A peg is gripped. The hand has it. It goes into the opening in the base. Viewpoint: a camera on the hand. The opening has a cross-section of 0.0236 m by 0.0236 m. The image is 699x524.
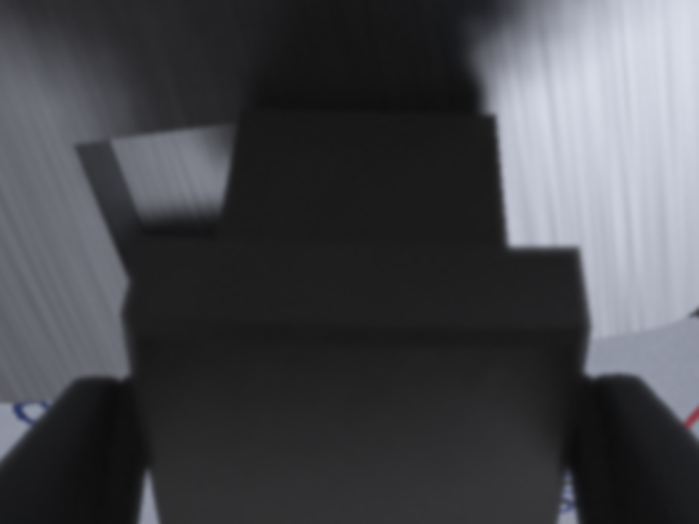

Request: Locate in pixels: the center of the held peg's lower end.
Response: [368, 209]
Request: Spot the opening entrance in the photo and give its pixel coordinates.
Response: [221, 220]
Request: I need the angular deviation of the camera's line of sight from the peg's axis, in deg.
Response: 40
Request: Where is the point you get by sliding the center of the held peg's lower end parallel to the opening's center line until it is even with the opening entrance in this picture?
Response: [367, 196]
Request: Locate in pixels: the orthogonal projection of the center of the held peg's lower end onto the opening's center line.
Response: [219, 233]
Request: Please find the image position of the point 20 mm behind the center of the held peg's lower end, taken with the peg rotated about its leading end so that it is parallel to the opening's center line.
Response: [371, 366]
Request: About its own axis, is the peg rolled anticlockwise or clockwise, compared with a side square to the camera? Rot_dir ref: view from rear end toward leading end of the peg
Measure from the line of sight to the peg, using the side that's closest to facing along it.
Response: anticlockwise
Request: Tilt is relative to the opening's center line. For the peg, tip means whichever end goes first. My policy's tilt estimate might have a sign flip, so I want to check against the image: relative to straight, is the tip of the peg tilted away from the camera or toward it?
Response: The tip is tilted away from the camera.
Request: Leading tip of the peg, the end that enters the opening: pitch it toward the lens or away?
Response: Toward the lens
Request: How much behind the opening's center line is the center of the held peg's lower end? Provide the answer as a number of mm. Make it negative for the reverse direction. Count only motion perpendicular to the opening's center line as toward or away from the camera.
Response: -4.2
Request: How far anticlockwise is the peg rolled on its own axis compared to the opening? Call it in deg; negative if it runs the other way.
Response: -10
